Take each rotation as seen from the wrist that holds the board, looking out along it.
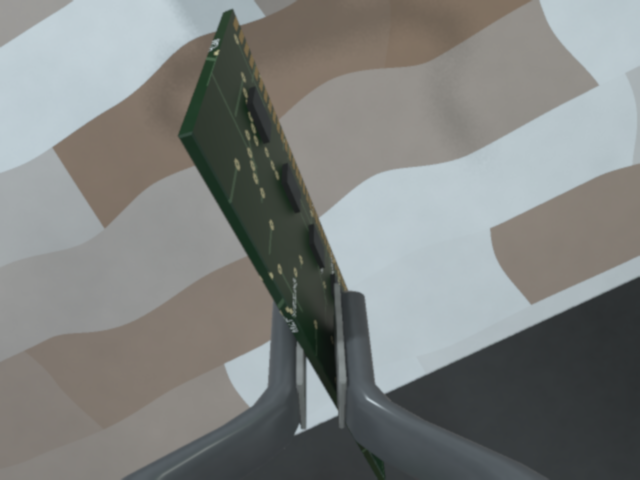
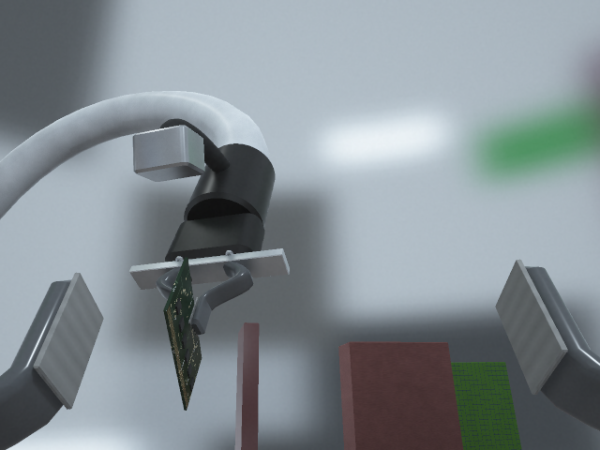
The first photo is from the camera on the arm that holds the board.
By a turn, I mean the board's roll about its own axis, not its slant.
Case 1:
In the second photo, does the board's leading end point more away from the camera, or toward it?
toward
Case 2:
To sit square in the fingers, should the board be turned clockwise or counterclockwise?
clockwise
